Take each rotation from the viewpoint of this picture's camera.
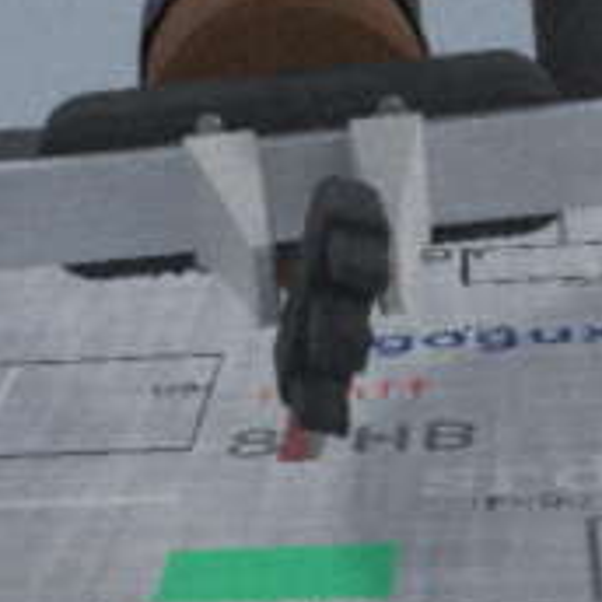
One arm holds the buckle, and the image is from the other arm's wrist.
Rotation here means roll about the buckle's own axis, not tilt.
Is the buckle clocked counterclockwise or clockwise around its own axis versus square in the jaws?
clockwise
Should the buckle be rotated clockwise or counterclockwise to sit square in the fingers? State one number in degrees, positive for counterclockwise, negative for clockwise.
19.4
